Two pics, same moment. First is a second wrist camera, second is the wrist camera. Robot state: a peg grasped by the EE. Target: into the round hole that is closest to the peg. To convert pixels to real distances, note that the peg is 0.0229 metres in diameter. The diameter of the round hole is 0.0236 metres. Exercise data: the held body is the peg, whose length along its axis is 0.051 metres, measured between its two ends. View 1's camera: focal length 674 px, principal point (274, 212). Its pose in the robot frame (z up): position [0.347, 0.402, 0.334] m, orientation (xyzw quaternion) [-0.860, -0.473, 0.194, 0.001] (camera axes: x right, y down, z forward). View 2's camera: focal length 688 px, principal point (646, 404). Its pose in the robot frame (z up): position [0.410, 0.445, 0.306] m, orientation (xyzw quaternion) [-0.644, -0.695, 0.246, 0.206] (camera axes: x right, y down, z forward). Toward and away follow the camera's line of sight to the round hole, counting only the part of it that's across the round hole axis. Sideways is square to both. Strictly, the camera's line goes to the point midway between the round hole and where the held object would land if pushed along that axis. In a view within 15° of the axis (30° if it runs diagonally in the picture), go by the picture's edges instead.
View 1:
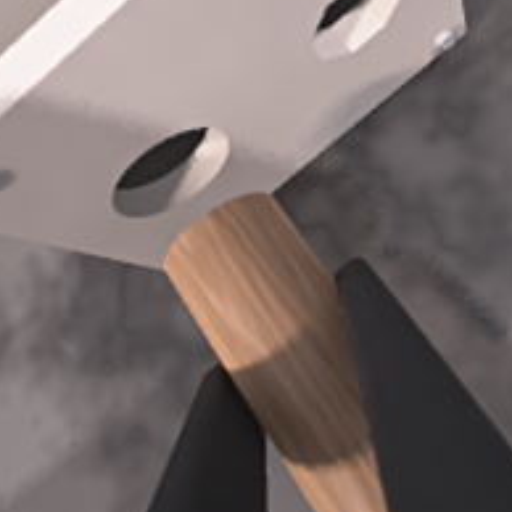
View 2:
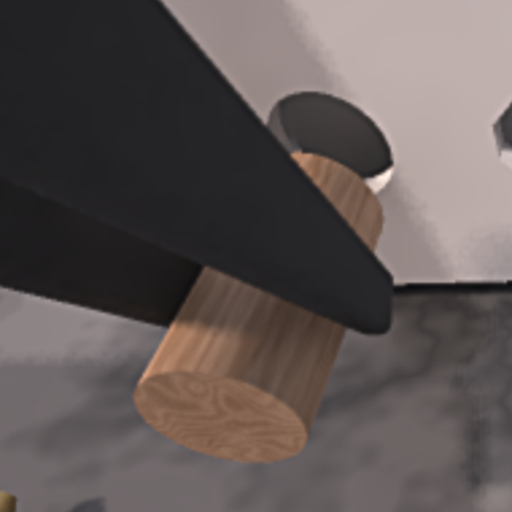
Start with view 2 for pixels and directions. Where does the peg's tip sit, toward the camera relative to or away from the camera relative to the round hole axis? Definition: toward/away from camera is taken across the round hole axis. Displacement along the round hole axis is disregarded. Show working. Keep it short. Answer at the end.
View 2: tip at (321, 205), round hole at (331, 148)
View 1: tip at (220, 234), round hole at (172, 174)
Let g be the gap along the axis, d the offset away from view 2's camera, and s the offset to the right in view 2
s ≈ 2.6 mm
In view 2 it looks 10.5 mm out along the axis: 0.63 g + 0.78 d - 0.01 s = 10.5
In view 1 it looks 13.4 mm out along the axis: 0.88 g + 0.43 d + 0.2 s = 13.4
Solving: g = 13.3 mm, d = 2.8 mm
Answer: away
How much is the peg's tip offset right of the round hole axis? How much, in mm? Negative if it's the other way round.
2.6
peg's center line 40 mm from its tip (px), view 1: (354, 433)
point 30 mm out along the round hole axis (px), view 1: (264, 311)
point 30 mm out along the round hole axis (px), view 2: (284, 247)
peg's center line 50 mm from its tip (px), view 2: (226, 414)
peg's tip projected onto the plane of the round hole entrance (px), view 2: (339, 165)
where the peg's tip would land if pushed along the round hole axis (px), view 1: (183, 179)
